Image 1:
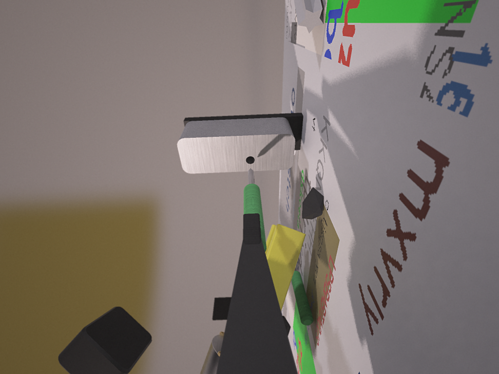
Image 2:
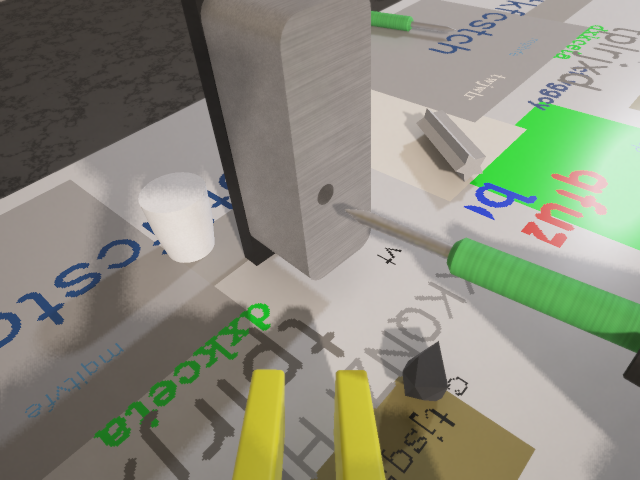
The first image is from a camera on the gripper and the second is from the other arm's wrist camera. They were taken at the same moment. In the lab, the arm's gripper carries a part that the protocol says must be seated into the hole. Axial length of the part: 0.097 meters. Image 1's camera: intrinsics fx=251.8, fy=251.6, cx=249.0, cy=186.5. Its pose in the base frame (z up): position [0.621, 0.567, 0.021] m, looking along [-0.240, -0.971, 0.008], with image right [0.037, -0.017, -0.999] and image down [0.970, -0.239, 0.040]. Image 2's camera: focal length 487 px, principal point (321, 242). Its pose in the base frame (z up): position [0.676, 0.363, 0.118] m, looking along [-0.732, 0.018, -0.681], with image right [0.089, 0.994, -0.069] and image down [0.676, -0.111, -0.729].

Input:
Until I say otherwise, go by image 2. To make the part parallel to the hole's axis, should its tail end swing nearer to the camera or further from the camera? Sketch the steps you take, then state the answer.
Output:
If it were straight, the part would be seen about 57° from end-on
It's seen about 63° from end-on
Its tail end leans 63 - 57 = 6° further from the camera, so its leading end points nearer to the camera
=> nearer
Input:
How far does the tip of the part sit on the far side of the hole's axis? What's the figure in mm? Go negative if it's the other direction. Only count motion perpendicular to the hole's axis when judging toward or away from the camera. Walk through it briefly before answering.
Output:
Image 2: leading end at (345, 209), hole at (325, 194)
Image 1: leading end at (250, 168), hole at (250, 160)
Let g be the gap along the axis, d the offset away from image 2's camera, and s the offset downward in image 2
s ≈ 1.2 mm
In image 2 it looks 7.8 mm out along the axis: 0.81 g + 0.59 d = 7.8
In image 1 it looks 6.7 mm out along the axis: 0.51 g - 0.56 d + 0.65 s = 6.7
Solving: g = 10.4 mm, d = -1.1 mm
=> -1.1
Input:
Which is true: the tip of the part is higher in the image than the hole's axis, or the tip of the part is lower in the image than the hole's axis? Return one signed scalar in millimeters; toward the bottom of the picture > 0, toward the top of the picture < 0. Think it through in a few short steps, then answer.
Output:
Leading end at (345, 209), hole at (325, 194)
Gap along the axis ≈ 10.5 mm
Pushed straight in, it lands at (322, 196)
Its miss has a component of 3.6 px toward the bottom of the picture
Scale that way ≈ 3.08 px/mm
Offset = 3.6 / 3.08 = 1.2 mm
=> 1.2
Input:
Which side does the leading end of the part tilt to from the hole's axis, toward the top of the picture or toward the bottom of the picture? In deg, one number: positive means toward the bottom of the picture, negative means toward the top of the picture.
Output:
7
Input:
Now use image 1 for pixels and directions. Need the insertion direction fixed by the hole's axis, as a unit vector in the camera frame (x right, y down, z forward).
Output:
[-0.02, -0.60, 0.80]
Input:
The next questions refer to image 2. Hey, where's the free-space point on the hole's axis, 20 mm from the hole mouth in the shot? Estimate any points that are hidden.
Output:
(371, 220)
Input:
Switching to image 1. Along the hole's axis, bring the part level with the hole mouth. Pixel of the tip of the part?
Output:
(250, 161)
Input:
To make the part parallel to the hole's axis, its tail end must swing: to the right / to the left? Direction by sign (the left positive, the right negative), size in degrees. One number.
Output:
0
